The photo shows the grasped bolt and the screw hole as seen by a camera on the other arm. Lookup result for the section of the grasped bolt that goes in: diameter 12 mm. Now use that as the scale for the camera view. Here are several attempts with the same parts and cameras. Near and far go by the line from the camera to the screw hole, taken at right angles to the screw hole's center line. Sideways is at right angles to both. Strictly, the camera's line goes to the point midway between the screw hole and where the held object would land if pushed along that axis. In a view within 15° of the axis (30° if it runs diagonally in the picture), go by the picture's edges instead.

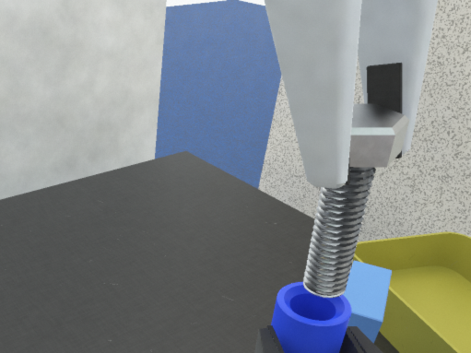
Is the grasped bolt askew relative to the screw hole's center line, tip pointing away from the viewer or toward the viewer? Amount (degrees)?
Away, 1 degree

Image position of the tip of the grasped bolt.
[323, 286]

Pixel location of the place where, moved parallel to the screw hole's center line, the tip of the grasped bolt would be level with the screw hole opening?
[321, 294]

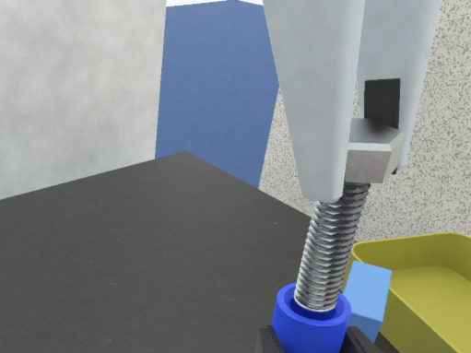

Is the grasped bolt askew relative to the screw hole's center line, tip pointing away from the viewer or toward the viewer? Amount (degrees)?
0 degrees

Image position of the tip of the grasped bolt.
[314, 300]

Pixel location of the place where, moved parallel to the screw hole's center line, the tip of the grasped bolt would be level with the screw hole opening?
[313, 301]

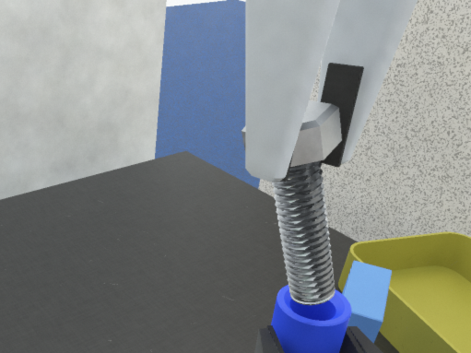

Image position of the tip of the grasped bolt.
[312, 293]

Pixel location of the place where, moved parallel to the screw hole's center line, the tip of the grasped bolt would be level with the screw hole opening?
[307, 312]

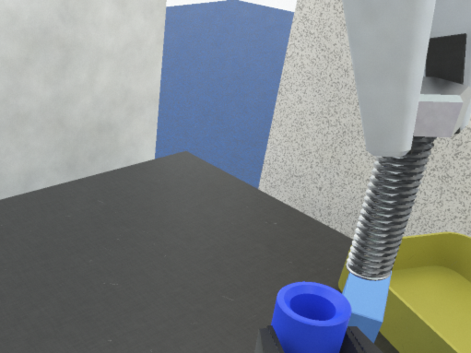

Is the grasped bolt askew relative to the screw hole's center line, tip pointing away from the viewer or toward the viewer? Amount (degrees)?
Toward, 2 degrees

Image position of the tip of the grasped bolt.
[367, 270]

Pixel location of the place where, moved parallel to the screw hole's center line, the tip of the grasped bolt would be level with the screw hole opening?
[359, 295]

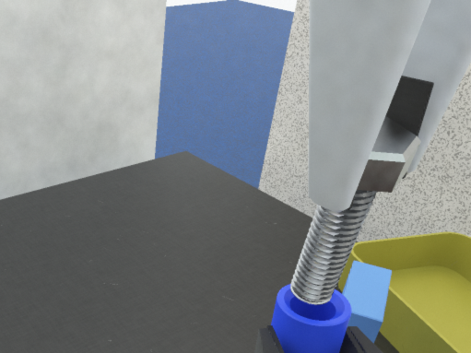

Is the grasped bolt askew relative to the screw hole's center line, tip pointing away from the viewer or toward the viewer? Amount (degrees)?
Away, 8 degrees

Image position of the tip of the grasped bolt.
[310, 290]

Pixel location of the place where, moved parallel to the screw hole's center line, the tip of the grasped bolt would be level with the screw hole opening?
[308, 299]

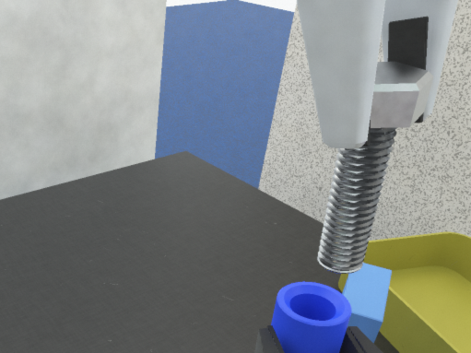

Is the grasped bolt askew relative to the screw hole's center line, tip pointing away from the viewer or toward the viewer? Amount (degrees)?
Away, 2 degrees

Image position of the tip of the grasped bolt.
[339, 262]

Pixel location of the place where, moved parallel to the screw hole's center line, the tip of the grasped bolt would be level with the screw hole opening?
[328, 301]

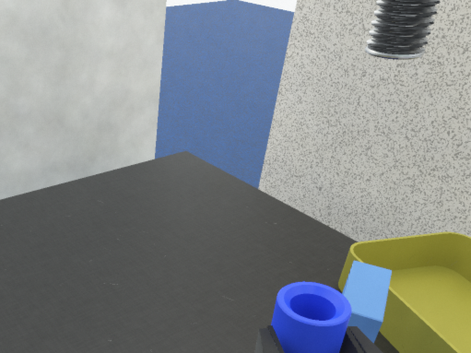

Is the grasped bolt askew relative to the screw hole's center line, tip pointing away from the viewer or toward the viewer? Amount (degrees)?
0 degrees

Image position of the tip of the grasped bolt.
[393, 53]

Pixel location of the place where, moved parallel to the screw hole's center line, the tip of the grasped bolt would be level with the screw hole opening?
[325, 302]

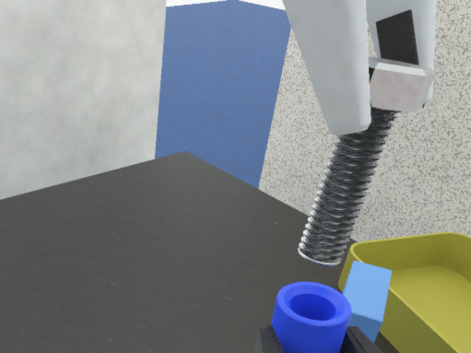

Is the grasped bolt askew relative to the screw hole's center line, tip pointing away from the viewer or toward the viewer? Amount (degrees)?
Toward, 10 degrees

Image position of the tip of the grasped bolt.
[318, 256]

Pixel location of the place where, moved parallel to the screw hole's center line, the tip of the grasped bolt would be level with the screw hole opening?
[307, 298]
